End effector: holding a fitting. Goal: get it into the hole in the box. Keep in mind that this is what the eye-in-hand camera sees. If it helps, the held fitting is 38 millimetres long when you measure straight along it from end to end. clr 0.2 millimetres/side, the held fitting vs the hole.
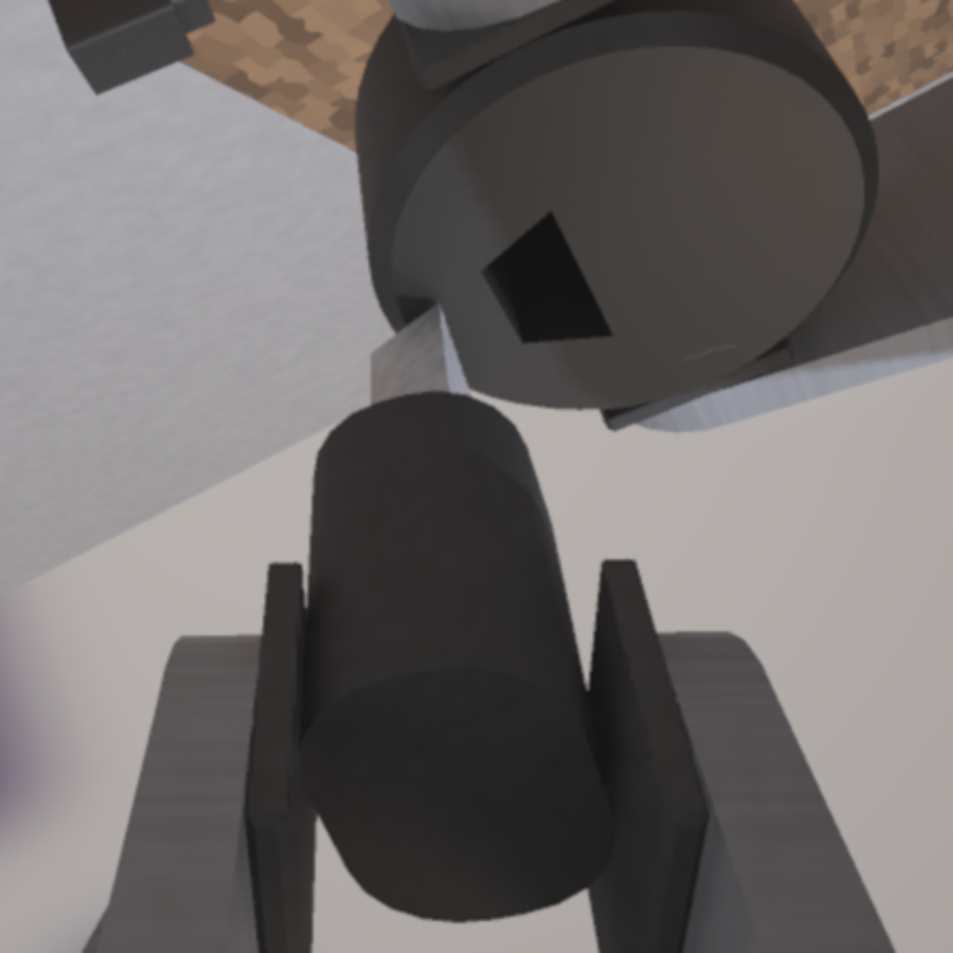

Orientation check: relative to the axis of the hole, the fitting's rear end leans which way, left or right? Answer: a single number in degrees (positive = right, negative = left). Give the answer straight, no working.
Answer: -1.0
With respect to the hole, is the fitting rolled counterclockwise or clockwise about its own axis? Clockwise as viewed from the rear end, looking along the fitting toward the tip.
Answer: Clockwise
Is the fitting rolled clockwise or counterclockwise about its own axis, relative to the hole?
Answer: Clockwise
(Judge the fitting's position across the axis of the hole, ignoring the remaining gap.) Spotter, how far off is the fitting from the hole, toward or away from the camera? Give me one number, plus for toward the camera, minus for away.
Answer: -5.5 mm
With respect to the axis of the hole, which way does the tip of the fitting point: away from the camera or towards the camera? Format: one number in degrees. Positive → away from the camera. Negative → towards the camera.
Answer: 13.0
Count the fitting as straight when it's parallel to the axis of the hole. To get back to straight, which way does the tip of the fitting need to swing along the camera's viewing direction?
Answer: Toward the camera
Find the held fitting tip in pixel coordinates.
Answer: (425, 382)
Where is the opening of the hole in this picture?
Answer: (542, 292)
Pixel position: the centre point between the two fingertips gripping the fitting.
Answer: (447, 693)
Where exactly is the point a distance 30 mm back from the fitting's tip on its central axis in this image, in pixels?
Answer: (449, 677)
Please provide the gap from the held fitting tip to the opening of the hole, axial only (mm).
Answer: 1.6 mm
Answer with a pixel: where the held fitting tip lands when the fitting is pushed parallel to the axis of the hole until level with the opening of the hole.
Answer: (422, 368)
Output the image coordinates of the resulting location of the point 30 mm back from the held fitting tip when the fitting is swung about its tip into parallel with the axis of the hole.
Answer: (477, 744)
